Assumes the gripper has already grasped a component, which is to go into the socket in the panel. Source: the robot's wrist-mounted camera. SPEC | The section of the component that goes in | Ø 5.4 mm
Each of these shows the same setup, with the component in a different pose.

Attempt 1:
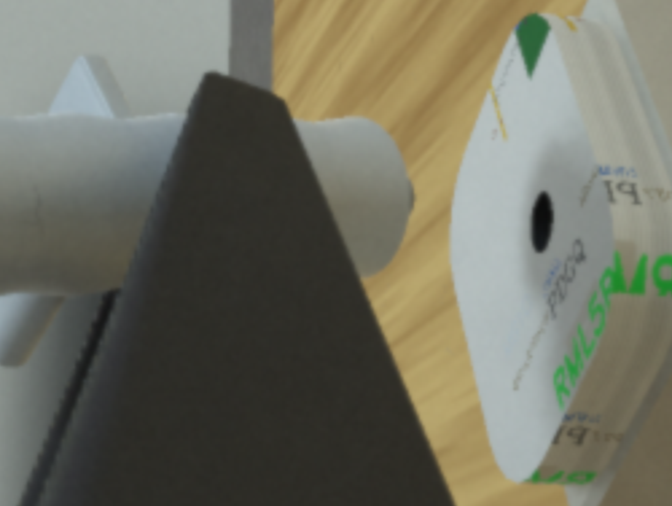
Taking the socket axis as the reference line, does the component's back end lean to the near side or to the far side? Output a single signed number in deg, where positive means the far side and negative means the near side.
-27

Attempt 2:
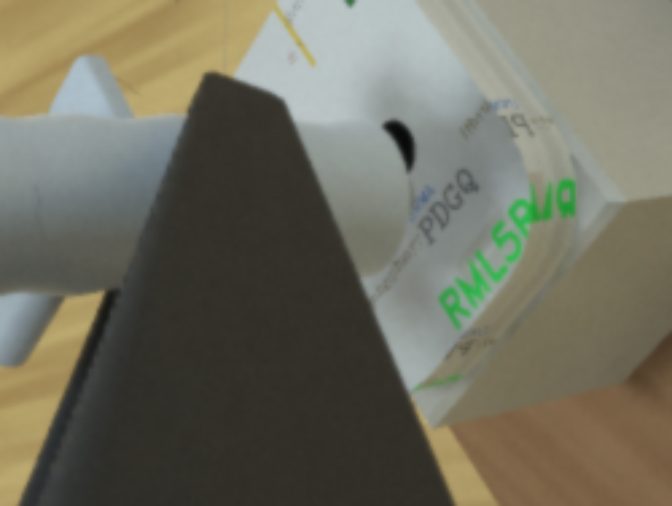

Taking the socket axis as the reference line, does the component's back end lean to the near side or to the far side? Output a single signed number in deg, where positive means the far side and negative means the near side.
1

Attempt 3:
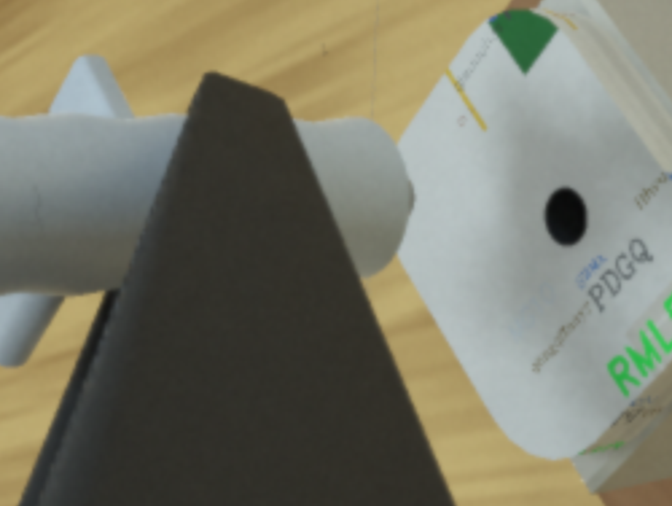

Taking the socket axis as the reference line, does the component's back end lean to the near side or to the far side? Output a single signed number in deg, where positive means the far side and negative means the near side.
-2

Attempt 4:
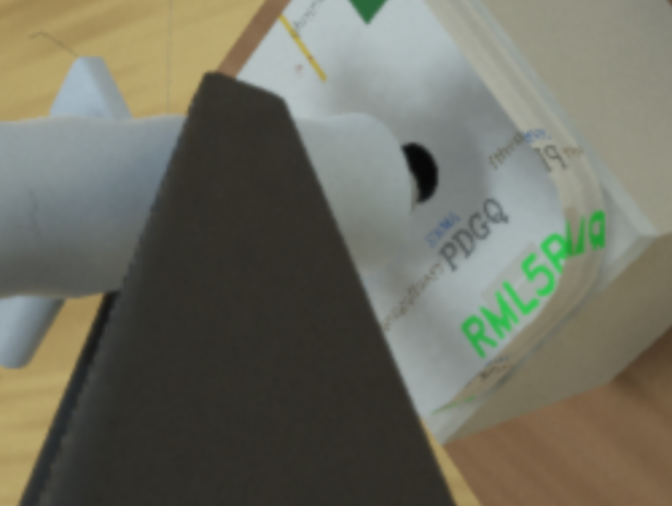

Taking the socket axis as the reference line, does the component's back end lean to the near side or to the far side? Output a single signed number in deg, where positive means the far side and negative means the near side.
7
